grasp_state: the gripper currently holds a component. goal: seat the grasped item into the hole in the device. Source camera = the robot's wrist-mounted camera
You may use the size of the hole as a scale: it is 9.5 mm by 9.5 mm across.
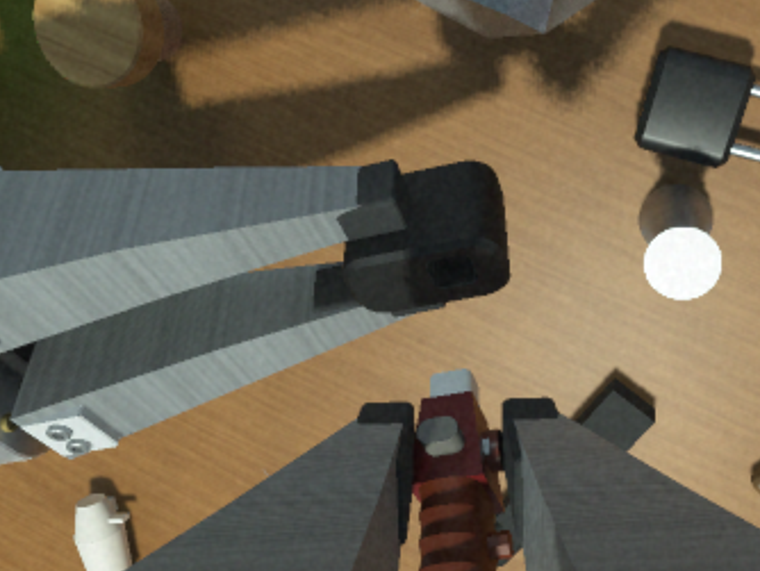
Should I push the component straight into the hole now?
Yes. It's lined up and straight, so slide it straight in.

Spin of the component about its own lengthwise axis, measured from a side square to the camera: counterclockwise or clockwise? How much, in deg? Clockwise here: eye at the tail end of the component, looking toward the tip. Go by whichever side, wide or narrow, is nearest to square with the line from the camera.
counterclockwise, 14.4°

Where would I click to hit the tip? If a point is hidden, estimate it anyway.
(454, 381)

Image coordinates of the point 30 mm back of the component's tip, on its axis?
(458, 531)

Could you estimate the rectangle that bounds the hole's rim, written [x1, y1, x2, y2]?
[424, 255, 478, 289]

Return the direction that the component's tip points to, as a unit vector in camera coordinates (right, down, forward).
[-0.04, -0.78, 0.62]

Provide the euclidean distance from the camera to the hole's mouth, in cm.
17.4 cm

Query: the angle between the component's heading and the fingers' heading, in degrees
44.1°

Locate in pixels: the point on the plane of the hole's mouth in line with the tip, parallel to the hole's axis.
(451, 273)

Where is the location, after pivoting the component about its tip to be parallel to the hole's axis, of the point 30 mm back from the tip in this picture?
(458, 531)
